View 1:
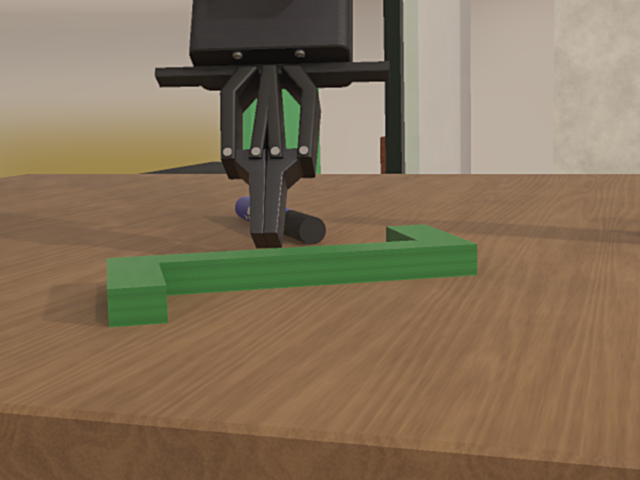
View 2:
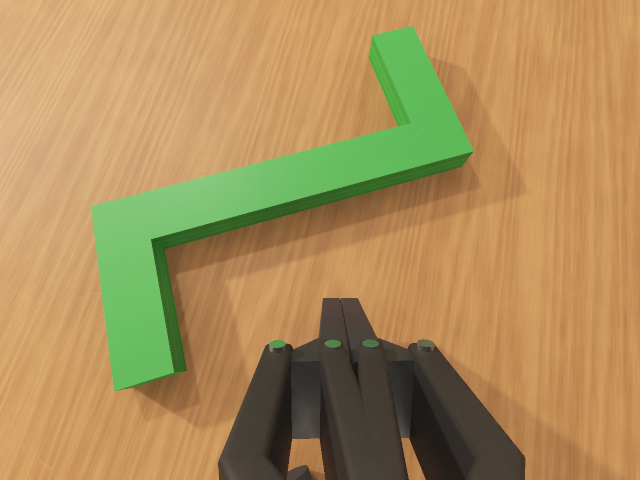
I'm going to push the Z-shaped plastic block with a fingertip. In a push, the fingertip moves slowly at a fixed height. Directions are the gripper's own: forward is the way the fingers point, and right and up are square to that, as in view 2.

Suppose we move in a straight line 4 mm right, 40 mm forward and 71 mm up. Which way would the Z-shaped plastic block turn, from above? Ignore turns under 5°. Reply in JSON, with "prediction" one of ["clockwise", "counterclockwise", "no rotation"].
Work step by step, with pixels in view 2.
The push goes from (339, 325) to (343, 146).
In view 2, it goes mostly up.
The center of mass is at (289, 185).
The push's line passes right of the center of mass.
Pushing up, right of the center of mass, turns it counterclockwise.
Answer: {"prediction": "counterclockwise"}
